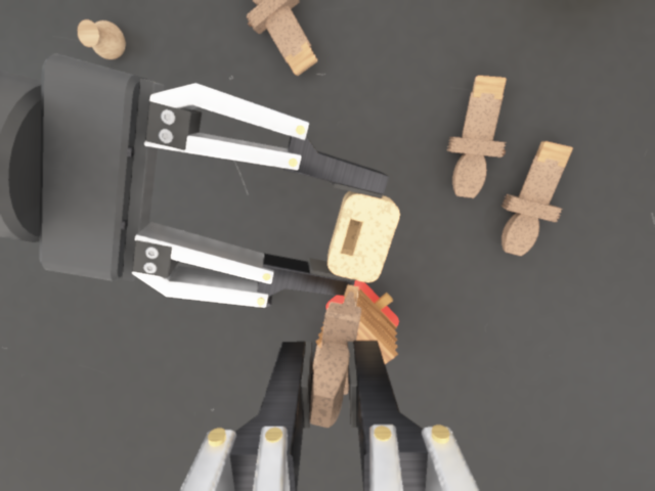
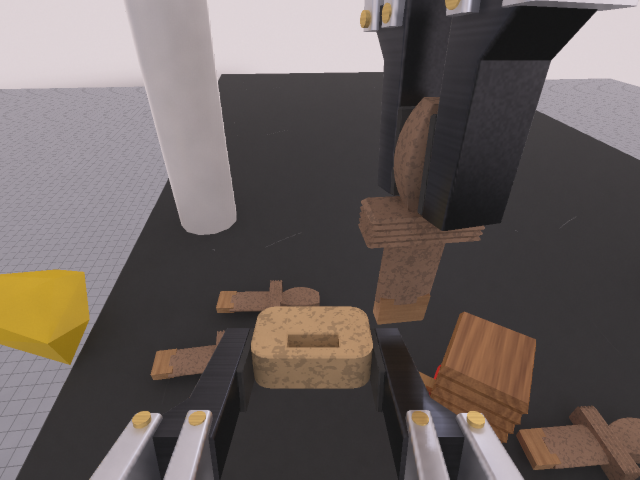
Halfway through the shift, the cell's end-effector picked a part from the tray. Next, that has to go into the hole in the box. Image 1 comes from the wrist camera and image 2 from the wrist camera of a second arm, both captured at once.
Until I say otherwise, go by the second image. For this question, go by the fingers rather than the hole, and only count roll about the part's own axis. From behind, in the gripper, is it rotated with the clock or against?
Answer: with
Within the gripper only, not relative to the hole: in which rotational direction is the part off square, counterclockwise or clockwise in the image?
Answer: Clockwise
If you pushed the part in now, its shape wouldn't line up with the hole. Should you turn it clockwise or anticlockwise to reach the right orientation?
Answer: Turn it clockwise.
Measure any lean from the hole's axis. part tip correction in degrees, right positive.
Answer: 2.9
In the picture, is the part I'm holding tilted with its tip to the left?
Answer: Yes
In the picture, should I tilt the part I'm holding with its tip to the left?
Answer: No
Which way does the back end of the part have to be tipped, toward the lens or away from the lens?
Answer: Away from the lens
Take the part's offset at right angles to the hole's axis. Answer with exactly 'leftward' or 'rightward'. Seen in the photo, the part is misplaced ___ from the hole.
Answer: rightward
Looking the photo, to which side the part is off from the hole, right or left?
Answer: Right
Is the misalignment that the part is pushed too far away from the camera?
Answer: Yes
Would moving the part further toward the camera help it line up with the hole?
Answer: Yes
